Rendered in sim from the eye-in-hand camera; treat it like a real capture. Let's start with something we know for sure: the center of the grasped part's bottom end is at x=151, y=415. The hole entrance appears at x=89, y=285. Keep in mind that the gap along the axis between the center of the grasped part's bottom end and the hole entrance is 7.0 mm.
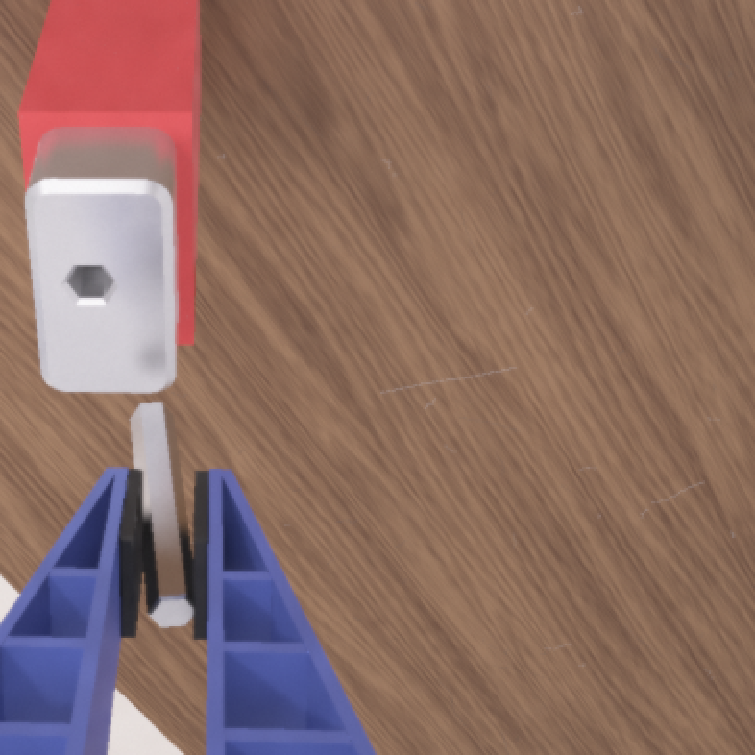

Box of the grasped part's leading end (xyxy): [133, 402, 169, 427]
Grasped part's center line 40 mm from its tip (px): x=172, y=606
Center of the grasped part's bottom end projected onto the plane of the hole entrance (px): x=153, y=387
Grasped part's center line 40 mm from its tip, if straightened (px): x=138, y=609
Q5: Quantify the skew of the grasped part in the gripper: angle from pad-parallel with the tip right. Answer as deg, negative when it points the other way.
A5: -7
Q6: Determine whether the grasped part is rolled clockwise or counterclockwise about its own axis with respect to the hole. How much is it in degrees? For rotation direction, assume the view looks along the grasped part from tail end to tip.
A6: 0°
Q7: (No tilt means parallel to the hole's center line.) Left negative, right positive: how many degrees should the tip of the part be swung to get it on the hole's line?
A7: 7°
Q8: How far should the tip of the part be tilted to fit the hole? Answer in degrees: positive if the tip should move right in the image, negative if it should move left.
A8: +7°
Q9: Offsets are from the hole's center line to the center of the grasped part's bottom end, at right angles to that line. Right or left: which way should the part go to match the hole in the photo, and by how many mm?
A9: Left, 13 mm
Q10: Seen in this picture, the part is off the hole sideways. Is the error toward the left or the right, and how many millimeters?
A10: Toward the right, 13 mm
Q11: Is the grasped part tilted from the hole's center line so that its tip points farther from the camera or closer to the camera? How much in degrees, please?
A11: Farther, 1°
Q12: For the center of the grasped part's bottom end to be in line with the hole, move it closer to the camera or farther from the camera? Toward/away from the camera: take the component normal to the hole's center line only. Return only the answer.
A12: Closer
